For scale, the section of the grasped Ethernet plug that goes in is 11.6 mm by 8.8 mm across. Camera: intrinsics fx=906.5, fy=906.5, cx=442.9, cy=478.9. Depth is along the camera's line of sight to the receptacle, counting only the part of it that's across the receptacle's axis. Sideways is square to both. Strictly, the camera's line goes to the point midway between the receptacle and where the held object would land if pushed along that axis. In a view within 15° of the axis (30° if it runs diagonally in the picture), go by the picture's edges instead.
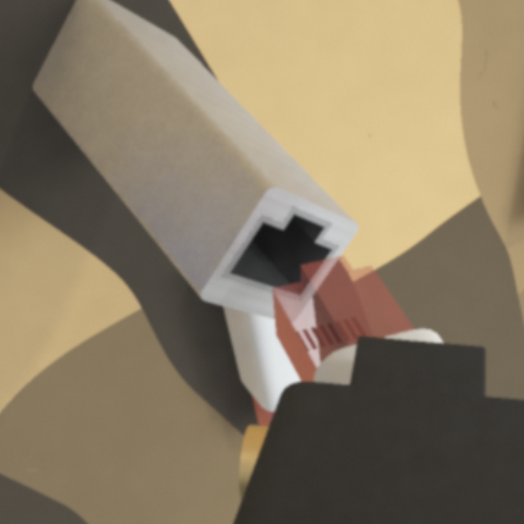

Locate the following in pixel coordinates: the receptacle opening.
(282, 260)
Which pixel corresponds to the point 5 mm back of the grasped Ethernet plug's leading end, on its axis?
(339, 326)
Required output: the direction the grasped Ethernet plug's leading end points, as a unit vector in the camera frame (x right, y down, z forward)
[-0.44, -0.71, 0.55]
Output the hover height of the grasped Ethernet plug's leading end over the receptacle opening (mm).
8.1 mm
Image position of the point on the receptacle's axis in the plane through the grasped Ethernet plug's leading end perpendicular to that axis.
(320, 303)
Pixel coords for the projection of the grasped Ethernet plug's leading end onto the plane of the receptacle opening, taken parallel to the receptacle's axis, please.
(284, 256)
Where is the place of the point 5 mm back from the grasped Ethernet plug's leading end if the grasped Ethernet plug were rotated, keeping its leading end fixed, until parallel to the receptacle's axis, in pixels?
(347, 326)
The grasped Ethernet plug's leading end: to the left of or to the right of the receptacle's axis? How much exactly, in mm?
Right, 0.5 mm
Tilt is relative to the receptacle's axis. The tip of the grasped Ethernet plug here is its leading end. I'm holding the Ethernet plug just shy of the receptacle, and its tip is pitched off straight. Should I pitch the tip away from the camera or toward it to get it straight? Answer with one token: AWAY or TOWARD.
TOWARD
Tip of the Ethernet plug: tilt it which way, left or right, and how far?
7° to the left
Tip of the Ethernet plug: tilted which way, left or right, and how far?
7° to the right
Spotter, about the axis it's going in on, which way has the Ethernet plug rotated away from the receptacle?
Counterclockwise
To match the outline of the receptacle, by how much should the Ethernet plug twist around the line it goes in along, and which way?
Clockwise, 40°.
